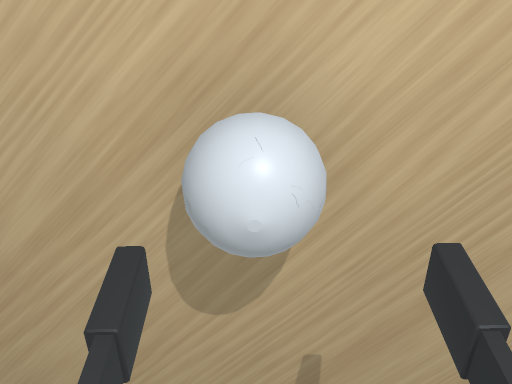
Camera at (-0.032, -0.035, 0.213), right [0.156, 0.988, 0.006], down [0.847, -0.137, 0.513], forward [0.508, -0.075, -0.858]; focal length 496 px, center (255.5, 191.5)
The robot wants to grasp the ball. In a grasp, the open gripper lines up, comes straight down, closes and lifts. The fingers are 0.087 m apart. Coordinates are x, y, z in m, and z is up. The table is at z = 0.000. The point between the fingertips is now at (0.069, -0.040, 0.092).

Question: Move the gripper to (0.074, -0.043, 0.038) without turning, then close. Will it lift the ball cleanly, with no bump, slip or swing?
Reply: Yes

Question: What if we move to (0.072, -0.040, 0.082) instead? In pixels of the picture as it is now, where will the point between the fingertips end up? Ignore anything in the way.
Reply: (287, 256)

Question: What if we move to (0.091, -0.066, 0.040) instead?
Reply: (225, 237)

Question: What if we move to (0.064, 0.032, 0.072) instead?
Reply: (495, 191)

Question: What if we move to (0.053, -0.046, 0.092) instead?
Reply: (259, 230)

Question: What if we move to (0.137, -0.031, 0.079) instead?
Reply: (327, 375)

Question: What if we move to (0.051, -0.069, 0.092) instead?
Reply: (184, 234)

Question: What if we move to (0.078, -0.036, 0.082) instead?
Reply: (301, 269)
